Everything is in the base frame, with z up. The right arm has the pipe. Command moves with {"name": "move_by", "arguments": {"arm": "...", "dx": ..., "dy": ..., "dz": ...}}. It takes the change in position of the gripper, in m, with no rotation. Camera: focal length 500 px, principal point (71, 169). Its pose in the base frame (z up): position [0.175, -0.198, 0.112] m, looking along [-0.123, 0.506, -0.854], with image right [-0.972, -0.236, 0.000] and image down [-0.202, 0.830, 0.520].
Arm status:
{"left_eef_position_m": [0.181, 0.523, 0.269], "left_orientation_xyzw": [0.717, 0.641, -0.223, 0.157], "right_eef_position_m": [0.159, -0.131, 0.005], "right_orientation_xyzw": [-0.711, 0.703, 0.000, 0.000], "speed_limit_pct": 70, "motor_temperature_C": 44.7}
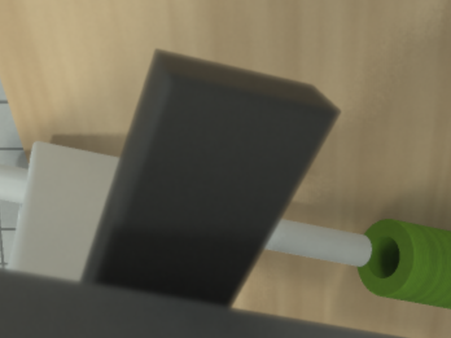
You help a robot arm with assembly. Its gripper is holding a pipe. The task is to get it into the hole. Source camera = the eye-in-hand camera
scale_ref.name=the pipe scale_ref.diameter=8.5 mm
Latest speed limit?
70%
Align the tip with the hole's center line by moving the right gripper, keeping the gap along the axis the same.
{"name": "move_by", "arguments": {"arm": "right", "dx": 0.000, "dy": 0.000, "dz": 0.001}}
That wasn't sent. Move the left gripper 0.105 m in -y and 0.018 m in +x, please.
{"name": "move_by", "arguments": {"arm": "left", "dx": 0.018, "dy": -0.105, "dz": 0.000}}
